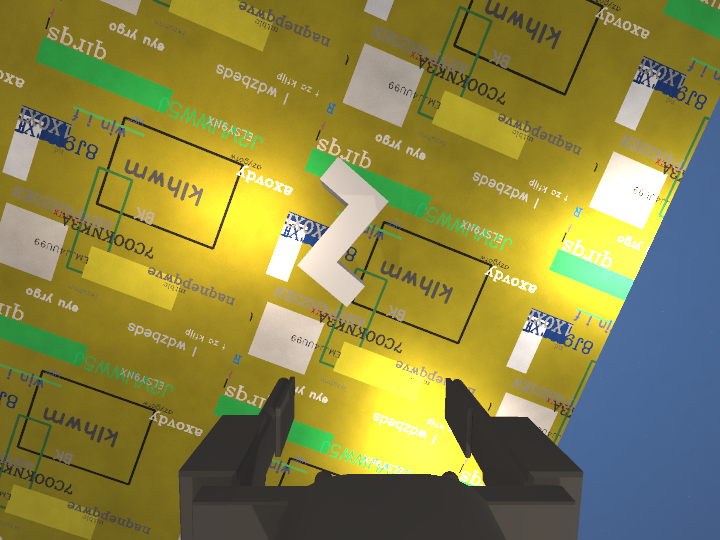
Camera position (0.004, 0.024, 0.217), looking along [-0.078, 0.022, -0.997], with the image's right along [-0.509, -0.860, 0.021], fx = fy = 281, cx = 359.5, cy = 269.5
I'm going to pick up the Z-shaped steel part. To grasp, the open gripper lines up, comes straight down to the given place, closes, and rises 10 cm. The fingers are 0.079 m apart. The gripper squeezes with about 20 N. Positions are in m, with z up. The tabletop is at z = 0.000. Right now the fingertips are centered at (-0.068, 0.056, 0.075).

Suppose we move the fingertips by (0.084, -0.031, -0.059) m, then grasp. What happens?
It's held firmly, and lifts cleanly.

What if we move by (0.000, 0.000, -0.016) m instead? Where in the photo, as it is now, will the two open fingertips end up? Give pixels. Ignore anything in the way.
(300, 381) and (435, 382)

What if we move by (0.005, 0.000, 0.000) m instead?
(289, 388) and (440, 389)

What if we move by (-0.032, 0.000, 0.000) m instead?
(326, 446) and (474, 446)
